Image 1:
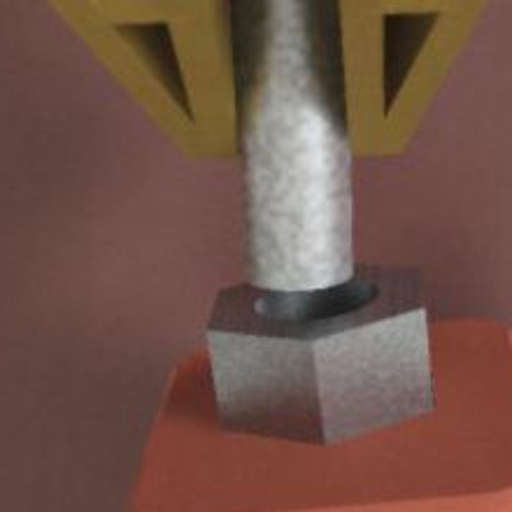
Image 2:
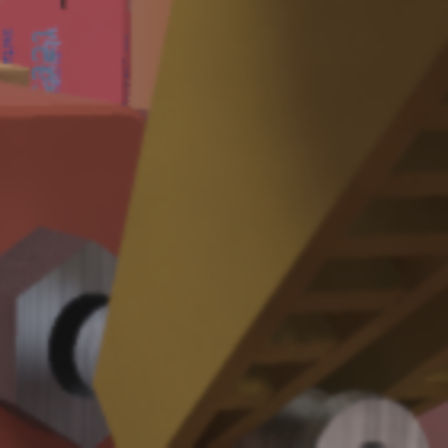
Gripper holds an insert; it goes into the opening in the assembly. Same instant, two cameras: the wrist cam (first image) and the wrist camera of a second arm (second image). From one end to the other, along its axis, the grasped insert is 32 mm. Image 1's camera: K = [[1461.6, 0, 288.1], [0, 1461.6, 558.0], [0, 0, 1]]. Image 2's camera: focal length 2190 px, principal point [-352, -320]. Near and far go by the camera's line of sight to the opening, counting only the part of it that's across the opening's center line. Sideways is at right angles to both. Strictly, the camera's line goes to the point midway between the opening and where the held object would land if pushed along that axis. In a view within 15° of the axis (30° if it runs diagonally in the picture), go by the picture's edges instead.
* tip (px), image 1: [298, 275]
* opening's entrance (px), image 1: [316, 298]
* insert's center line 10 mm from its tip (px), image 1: [292, 125]
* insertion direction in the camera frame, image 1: [0.13, 0.87, 0.47]
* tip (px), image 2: [114, 349]
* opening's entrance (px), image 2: [90, 345]
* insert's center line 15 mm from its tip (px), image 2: [224, 402]
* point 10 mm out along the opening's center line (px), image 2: [169, 373]
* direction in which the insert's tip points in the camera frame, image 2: [-0.35, 0.02, 0.94]
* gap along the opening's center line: 1.8 mm
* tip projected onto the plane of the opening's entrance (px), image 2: [101, 345]
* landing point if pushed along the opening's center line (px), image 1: [301, 299]
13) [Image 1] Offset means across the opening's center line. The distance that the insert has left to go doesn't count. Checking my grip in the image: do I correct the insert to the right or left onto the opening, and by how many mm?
Right, 1.0 mm
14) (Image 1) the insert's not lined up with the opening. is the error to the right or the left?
to the left
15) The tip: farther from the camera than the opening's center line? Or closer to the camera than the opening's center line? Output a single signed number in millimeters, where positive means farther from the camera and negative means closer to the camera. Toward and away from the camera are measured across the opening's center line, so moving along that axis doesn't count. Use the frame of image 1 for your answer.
0.1
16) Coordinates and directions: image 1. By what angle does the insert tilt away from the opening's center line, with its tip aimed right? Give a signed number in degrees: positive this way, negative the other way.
-5
